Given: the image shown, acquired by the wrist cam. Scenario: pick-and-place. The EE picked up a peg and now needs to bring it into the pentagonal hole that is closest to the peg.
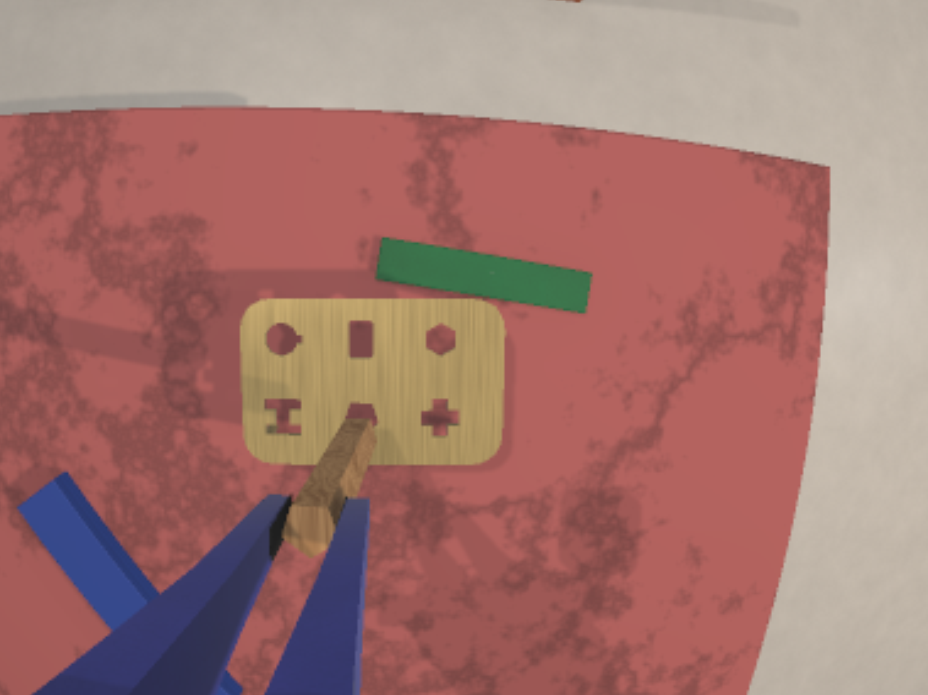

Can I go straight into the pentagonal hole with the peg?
No. Swing the peg's tail end 4.6 deg to the right, pivoting on its leading end. Shift the peg 0.10 cm toward the bottom of the picture. Then slide it straight in.

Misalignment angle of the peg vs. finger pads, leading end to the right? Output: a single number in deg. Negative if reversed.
2.3

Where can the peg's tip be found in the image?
(357,434)

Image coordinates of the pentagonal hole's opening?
(361,418)

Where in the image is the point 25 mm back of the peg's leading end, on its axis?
(349,451)

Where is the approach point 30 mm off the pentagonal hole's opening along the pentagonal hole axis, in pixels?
(358,434)

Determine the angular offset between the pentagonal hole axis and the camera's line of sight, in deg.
13.4

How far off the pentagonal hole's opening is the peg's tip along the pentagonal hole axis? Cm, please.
Hard to tell from nearly end-on: probably 1.20 to 4.30 cm. A look from the side would help.

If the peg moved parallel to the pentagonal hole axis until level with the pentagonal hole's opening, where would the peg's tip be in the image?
(361,415)

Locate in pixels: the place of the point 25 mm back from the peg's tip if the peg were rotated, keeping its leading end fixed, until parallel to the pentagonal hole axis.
(354,451)
